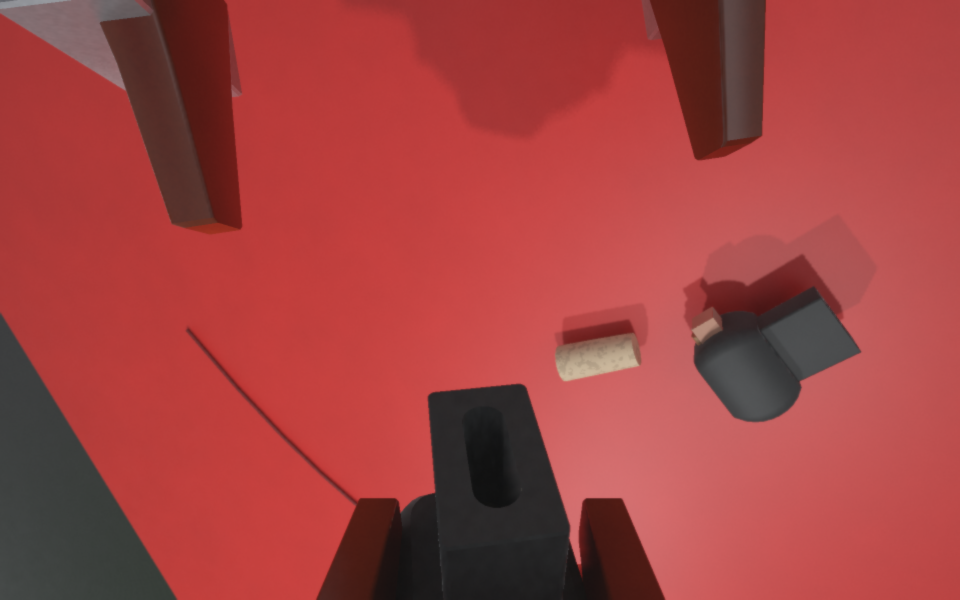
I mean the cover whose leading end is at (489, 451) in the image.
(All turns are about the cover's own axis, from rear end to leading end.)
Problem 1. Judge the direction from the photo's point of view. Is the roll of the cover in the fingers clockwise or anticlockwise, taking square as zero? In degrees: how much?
8.6 degrees anticlockwise
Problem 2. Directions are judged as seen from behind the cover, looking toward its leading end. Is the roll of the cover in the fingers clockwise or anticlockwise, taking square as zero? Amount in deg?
8.6 degrees clockwise
